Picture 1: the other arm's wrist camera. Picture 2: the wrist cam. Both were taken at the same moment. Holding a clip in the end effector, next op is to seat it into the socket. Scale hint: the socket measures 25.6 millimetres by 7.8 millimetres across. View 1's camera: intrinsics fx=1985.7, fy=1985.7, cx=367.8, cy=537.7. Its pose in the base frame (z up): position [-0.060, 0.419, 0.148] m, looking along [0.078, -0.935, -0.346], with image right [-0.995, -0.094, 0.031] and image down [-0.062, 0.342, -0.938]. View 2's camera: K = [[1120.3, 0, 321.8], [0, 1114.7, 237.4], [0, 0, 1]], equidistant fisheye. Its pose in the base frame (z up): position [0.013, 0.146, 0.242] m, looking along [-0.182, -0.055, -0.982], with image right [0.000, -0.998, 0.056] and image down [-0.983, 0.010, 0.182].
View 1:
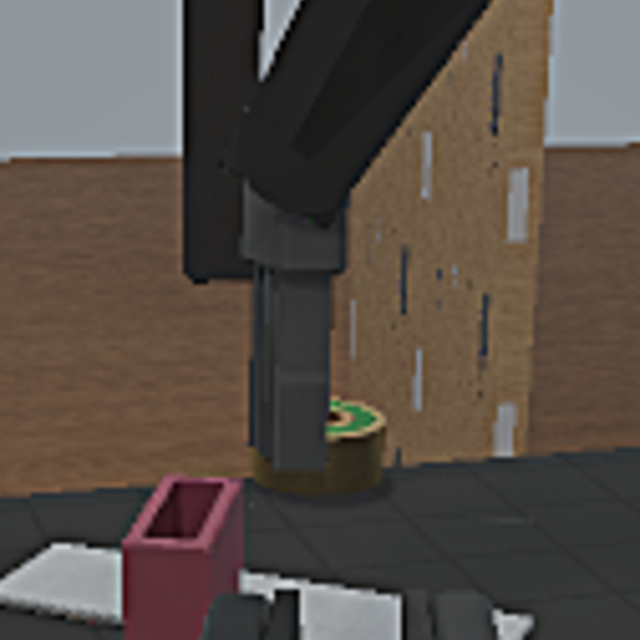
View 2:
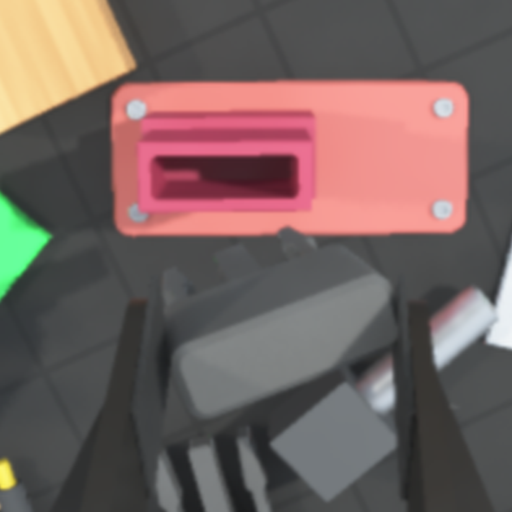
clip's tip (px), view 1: [285, 457]
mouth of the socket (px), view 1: [185, 508]
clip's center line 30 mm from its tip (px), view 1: [292, 246]
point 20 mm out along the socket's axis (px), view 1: [185, 375]
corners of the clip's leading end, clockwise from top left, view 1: [246, 445], [295, 445], [326, 470], [274, 470]
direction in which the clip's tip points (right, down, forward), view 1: [-0.04, 0.98, 0.19]
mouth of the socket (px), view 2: [224, 177]
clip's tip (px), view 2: [233, 268]
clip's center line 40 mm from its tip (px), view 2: [276, 328]
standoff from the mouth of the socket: 8 mm
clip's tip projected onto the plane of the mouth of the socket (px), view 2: [234, 258]
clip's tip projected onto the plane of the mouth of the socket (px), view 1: [284, 511]

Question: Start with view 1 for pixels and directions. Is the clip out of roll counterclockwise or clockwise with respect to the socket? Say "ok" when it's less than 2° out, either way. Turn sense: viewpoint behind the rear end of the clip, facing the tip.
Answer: counterclockwise

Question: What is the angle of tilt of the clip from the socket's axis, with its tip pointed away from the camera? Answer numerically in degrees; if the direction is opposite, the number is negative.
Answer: -9

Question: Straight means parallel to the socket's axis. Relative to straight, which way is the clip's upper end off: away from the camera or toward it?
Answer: Its upper end is off away from the camera.

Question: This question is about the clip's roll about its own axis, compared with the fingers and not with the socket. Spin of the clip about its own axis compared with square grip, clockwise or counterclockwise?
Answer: counterclockwise

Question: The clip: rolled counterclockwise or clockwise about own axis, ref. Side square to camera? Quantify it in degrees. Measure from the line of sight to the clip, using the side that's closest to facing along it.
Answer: counterclockwise, 11°

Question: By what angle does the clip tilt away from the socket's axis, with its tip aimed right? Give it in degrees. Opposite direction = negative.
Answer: -1
